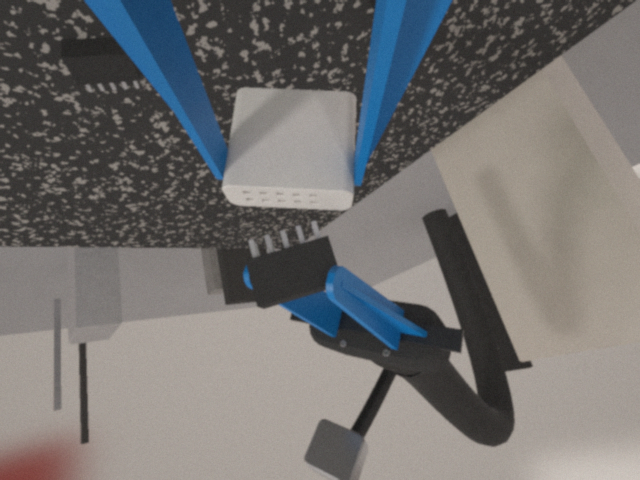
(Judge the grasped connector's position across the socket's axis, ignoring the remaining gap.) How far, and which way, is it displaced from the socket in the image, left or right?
3 mm right
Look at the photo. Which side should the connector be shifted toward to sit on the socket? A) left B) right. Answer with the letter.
A
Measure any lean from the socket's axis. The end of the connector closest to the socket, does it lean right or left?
It leans left.
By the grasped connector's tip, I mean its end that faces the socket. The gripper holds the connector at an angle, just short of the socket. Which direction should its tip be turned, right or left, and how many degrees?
Right, 20 degrees
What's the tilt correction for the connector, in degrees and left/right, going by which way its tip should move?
20° right
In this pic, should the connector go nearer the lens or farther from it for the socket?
Nearer
